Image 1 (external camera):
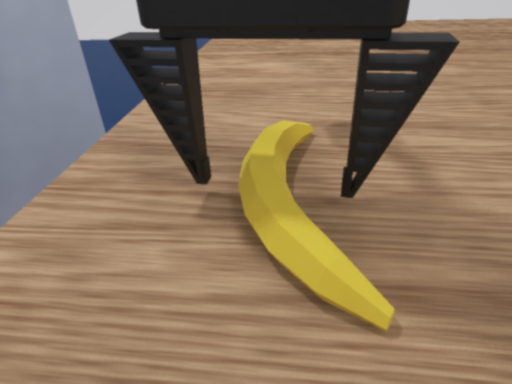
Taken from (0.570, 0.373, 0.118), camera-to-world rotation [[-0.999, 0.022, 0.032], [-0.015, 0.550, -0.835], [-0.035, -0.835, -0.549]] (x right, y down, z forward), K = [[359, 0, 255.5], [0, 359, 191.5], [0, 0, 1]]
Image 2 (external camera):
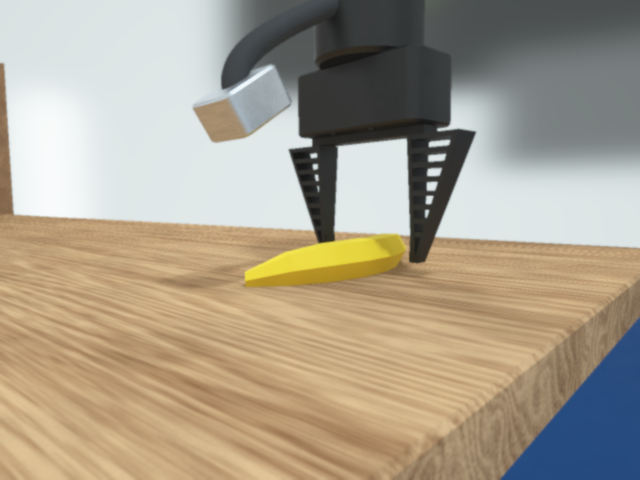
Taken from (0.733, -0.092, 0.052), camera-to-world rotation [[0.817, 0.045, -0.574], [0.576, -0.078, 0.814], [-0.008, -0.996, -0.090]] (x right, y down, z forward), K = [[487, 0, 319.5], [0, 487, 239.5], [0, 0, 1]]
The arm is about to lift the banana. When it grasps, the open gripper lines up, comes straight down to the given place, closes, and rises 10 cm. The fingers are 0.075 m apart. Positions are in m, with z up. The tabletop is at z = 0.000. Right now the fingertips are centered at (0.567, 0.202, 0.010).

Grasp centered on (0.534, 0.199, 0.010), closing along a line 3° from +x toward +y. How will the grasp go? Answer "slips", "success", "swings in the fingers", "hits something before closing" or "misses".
hits something before closing
